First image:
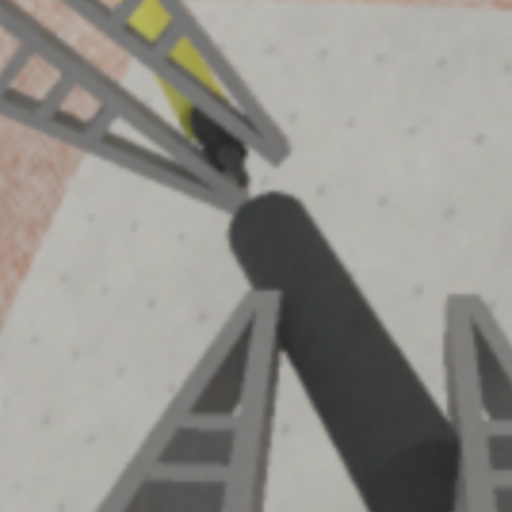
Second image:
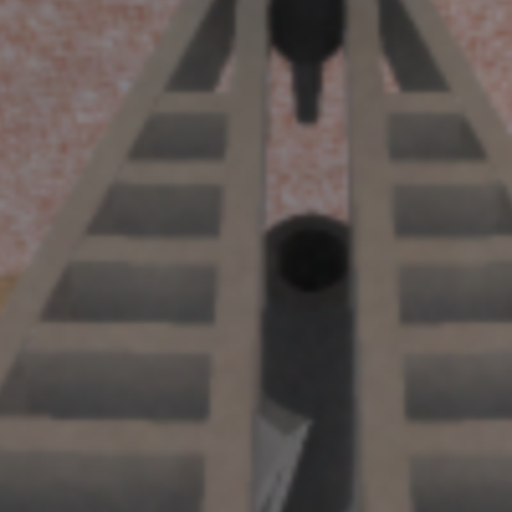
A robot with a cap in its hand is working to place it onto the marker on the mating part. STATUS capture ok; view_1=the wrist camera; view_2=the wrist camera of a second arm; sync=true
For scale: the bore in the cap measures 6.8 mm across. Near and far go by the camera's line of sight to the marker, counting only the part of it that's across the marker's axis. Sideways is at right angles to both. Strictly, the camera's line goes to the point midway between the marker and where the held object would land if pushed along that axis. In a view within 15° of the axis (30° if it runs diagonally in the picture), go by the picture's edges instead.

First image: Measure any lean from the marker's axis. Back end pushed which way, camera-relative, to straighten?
Toward the camera.
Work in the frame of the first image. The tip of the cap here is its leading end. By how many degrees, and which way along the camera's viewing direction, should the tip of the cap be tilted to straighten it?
2° away from the camera
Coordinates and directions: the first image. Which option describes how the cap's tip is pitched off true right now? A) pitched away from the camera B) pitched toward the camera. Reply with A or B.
B
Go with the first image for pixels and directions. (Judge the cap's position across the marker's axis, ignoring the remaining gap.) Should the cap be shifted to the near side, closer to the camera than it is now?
No
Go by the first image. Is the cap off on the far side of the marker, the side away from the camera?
No
